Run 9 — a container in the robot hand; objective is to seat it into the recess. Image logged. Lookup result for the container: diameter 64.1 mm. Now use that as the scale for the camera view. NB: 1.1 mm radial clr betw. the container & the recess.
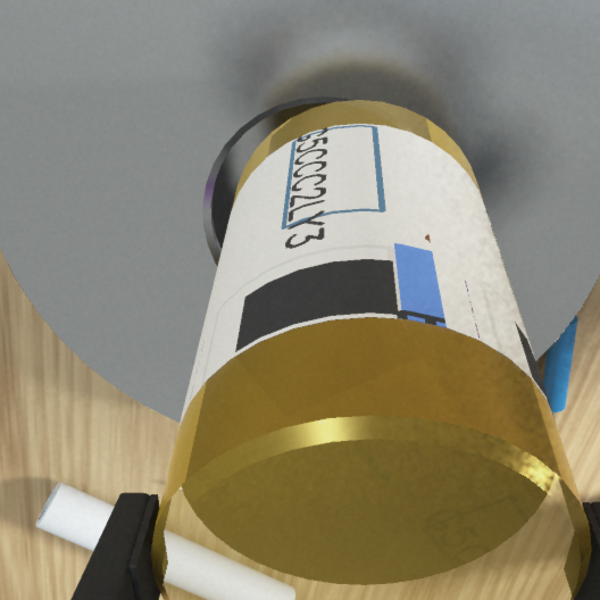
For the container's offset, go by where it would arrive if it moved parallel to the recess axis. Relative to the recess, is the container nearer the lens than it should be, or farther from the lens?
Nearer
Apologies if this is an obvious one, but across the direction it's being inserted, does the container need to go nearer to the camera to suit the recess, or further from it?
further
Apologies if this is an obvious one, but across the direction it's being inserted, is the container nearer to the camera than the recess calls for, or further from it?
nearer
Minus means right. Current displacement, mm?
-8.4 mm
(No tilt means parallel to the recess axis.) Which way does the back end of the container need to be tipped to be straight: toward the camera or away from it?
The back end needs to be tipped toward the camera.
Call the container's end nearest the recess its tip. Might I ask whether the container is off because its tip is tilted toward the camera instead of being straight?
Yes
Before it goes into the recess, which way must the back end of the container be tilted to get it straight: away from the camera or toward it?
The back end must be tilted 5.0° toward the camera.
